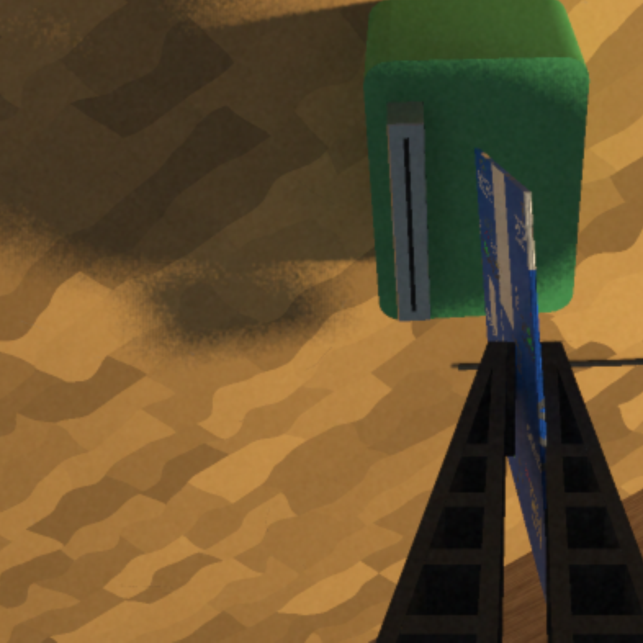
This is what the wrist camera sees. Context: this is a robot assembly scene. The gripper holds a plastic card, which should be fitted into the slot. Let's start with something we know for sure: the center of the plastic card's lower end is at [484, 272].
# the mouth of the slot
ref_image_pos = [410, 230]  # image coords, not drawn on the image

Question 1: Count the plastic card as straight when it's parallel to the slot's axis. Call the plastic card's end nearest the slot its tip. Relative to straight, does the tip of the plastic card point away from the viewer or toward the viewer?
away

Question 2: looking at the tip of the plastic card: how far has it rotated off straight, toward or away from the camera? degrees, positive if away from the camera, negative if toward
+28.6°

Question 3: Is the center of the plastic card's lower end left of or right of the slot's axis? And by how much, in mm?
16.6 mm right

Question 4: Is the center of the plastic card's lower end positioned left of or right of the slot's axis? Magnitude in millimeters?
16.6 mm right

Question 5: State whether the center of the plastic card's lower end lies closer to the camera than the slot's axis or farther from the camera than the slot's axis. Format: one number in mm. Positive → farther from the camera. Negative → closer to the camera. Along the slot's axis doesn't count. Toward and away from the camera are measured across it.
-12.0

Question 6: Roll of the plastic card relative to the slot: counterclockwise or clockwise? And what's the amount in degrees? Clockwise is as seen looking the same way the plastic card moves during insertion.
1.9 degrees counterclockwise

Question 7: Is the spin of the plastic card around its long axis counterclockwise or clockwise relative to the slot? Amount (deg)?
1.9 degrees counterclockwise

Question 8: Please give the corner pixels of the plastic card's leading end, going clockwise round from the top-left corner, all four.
[474, 154], [479, 153], [494, 388], [490, 388]

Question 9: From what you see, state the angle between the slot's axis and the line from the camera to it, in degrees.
37.3

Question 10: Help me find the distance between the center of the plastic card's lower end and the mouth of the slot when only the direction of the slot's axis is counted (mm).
32.5

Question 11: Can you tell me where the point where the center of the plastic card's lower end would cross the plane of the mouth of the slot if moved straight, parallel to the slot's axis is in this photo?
[475, 186]
